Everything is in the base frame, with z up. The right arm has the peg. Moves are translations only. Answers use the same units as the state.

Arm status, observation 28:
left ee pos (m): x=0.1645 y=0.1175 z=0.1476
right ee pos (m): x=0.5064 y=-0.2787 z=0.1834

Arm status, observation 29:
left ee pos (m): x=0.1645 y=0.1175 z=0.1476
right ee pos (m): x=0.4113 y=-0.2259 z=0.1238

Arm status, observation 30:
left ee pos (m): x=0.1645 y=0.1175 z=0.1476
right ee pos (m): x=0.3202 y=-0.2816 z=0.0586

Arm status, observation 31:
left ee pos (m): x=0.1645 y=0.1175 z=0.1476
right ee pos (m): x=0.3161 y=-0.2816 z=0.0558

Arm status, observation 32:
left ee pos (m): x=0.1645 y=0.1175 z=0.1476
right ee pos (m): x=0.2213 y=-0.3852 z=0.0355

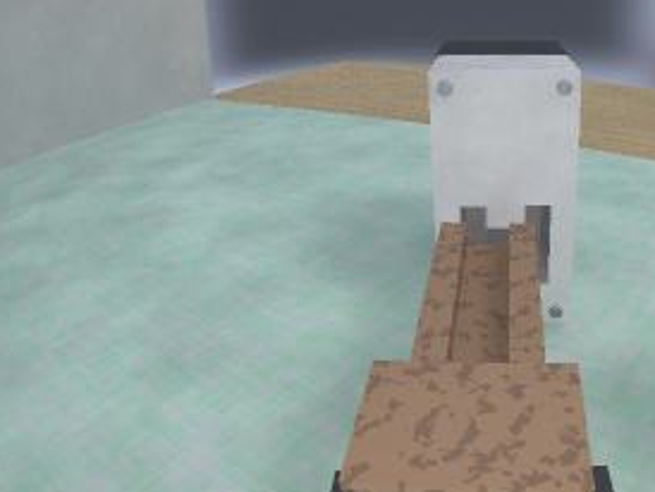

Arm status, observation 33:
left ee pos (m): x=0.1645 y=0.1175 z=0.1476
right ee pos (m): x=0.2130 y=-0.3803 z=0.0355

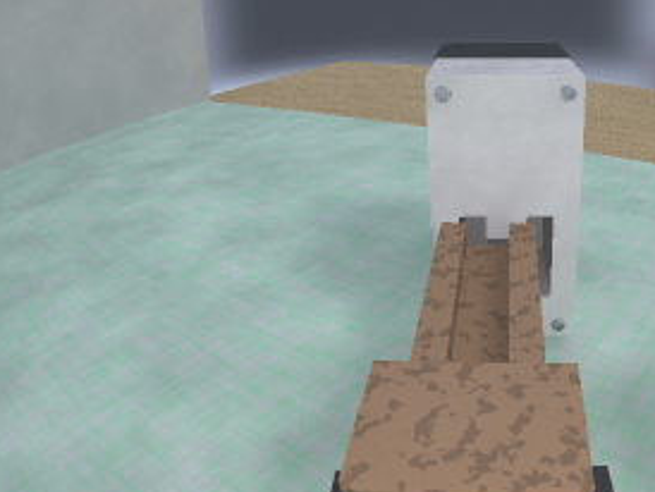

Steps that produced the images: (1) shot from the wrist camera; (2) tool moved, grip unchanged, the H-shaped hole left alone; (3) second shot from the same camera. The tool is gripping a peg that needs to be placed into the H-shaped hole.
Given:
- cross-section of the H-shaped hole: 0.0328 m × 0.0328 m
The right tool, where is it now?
x=0.2130 y=-0.3803 z=0.0355
